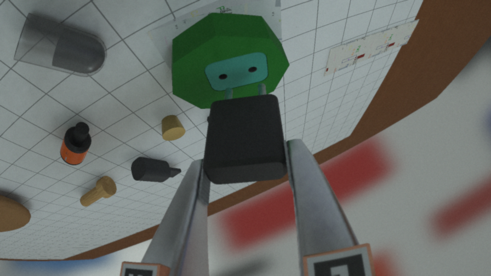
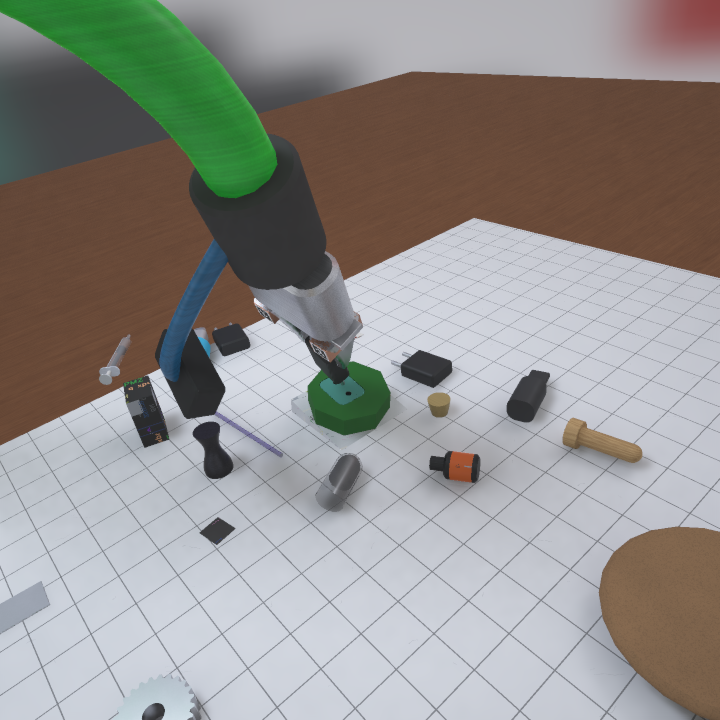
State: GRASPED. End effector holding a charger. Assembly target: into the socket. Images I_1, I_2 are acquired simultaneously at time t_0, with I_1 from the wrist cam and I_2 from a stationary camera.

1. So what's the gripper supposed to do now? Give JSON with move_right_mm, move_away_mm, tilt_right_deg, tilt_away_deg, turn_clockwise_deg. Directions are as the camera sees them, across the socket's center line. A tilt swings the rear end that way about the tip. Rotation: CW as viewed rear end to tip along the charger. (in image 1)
{"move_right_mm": -2.2, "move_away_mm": 4.7, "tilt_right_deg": 8, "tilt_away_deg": 20, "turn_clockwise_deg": 0}
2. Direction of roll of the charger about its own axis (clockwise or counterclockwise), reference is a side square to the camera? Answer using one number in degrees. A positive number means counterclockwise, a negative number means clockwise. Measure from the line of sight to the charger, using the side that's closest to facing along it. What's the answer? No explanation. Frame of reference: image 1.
9
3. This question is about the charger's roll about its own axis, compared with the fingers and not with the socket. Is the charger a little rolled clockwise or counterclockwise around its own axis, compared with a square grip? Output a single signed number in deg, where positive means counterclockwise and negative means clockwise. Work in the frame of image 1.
-10
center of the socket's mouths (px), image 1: [237, 73]
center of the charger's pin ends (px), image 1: [245, 87]
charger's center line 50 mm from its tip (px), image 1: [245, 158]
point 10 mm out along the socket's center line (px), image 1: [240, 85]
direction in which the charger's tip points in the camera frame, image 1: [-0.01, -0.75, 0.66]
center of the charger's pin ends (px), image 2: [336, 376]
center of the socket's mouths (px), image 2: [342, 387]
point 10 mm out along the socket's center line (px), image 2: [341, 380]
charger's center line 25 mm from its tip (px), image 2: [330, 364]
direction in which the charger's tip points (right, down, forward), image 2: [0.17, 0.47, 0.87]
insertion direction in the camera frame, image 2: [-0.01, 0.74, 0.68]
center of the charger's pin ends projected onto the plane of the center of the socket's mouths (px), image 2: [336, 388]
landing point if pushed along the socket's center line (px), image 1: [240, 67]
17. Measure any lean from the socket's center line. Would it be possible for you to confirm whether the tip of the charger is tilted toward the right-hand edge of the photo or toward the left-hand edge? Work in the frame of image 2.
It is tilted toward the right-hand edge.
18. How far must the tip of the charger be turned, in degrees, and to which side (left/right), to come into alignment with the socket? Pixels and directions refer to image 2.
11 degrees, left
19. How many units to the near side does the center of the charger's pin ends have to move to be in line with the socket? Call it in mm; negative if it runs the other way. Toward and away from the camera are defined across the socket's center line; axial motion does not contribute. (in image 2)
-1.0
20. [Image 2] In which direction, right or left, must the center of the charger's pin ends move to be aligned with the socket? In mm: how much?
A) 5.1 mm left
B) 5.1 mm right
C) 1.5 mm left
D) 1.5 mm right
B
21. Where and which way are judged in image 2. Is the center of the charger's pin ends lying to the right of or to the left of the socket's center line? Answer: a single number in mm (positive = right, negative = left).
-5.1
